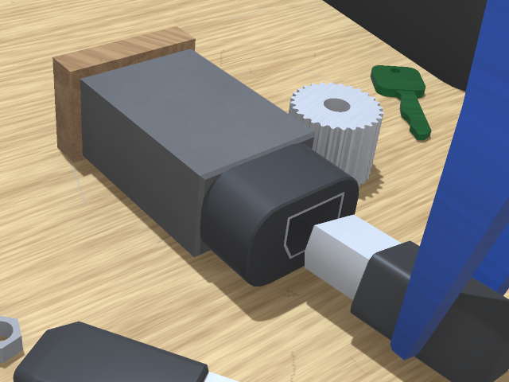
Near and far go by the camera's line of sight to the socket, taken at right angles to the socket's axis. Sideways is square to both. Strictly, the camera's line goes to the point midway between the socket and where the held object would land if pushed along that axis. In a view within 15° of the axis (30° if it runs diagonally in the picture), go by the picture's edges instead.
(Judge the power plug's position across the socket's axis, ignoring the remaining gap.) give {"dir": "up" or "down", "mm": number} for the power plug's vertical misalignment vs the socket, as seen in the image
{"dir": "down", "mm": 0.8}
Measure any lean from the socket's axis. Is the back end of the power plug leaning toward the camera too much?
No
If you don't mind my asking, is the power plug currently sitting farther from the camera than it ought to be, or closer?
farther
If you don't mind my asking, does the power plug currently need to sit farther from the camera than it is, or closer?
closer
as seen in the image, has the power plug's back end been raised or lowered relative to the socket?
it's been raised.
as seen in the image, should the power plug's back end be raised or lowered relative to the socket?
it should be lowered.
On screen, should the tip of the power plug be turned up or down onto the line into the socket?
up
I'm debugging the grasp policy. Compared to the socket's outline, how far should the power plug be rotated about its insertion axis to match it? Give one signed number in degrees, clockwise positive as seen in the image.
-17°
